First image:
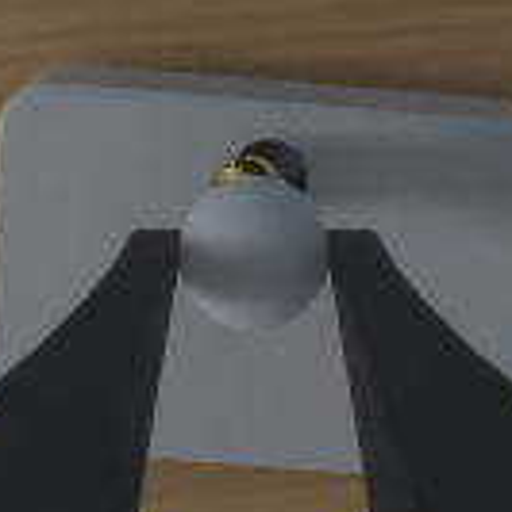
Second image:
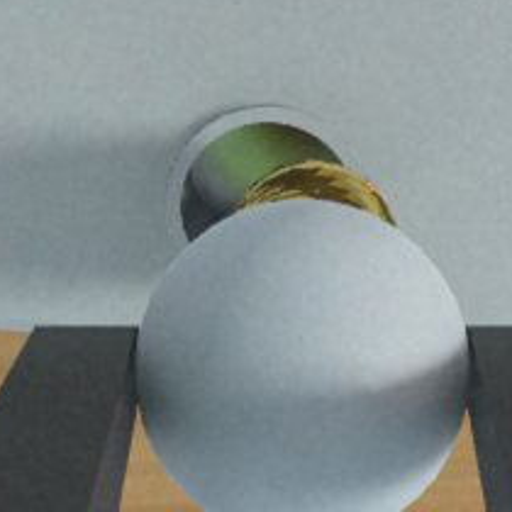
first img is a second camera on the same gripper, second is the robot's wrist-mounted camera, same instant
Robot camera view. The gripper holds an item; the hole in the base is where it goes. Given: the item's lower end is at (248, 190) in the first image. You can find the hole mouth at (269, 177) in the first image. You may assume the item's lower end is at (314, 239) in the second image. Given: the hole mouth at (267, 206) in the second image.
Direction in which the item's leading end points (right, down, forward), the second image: [0.03, -0.15, 0.99]
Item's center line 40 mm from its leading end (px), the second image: (296, 434)
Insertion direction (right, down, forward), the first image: [-0.01, -0.17, 0.99]
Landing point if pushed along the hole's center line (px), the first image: (248, 176)
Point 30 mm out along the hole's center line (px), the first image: (274, 234)
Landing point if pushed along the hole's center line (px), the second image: (314, 208)

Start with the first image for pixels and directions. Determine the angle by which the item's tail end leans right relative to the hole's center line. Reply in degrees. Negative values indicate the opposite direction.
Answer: 1.5
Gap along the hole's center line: 8.3 mm
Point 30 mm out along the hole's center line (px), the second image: (257, 332)

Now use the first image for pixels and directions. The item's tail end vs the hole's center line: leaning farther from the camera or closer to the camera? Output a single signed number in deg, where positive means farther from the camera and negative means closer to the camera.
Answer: 0.6

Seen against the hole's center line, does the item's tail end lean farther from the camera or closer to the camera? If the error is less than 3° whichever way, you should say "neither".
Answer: neither
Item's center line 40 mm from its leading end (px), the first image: (256, 283)
